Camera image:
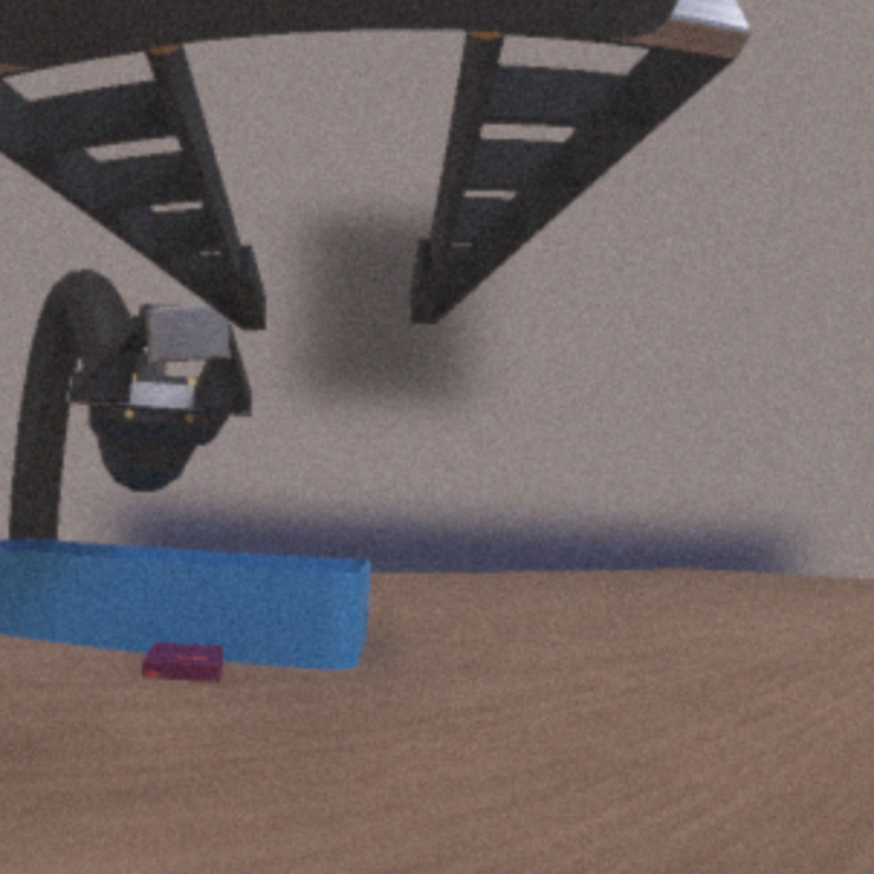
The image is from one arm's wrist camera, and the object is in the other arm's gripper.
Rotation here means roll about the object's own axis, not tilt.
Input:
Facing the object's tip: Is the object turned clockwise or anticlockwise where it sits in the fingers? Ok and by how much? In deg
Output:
8.4° anticlockwise
